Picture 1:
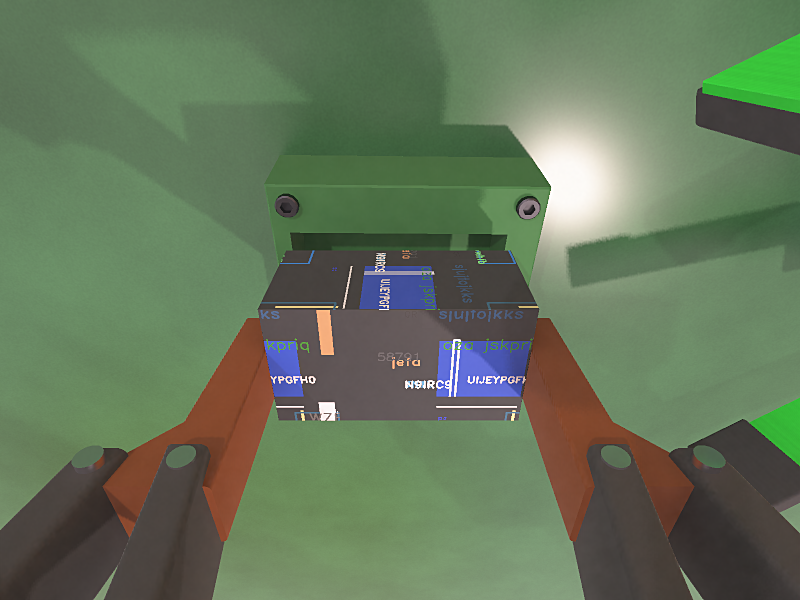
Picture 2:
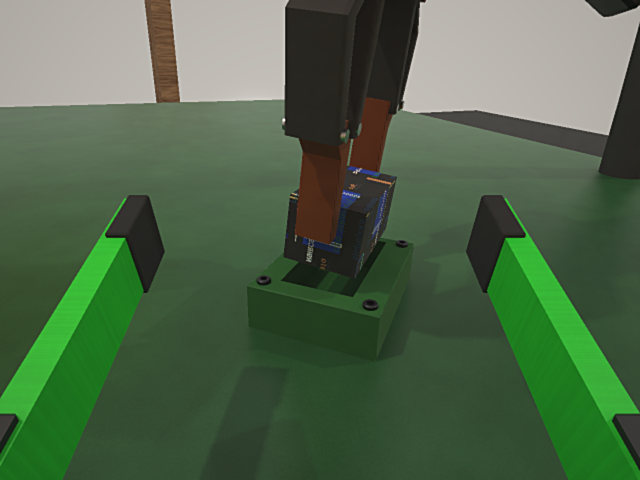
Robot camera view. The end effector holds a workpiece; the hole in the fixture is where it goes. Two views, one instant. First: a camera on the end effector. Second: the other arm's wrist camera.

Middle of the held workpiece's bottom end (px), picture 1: (398, 302)
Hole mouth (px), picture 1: (398, 283)
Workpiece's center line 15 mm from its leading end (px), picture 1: (398, 333)
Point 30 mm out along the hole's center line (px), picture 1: (399, 352)
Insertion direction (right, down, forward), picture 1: [-0.01, -0.61, 0.79]
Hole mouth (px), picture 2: (338, 259)
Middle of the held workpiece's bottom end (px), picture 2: (339, 241)
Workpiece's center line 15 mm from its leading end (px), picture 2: (344, 213)
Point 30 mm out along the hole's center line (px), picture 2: (341, 202)
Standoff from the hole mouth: 0.010 m
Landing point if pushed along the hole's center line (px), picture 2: (338, 259)
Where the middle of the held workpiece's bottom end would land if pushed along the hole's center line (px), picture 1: (398, 282)
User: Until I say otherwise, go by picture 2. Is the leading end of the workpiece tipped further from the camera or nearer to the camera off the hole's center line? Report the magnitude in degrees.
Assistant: 1° further
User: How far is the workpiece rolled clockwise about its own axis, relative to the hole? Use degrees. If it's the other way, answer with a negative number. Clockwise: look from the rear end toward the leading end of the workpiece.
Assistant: -1
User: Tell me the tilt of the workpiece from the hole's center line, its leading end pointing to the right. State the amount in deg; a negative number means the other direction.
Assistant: -6
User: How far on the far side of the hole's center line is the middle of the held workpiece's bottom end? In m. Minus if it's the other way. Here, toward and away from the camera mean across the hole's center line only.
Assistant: 0.000
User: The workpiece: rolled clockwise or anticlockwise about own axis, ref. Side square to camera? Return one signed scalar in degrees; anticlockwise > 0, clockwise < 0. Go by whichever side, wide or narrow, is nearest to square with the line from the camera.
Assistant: -14
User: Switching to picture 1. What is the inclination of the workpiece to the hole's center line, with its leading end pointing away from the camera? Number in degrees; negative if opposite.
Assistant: 6
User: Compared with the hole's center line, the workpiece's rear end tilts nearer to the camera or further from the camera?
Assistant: Nearer
